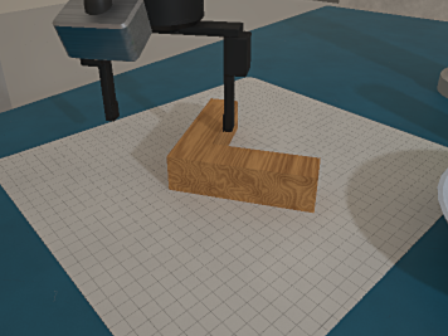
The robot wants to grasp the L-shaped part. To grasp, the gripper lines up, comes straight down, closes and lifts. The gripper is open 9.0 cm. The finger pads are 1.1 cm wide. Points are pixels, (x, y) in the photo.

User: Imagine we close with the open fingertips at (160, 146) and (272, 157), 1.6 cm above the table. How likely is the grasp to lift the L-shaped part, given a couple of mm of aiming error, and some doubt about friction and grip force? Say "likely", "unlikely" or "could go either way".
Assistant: likely
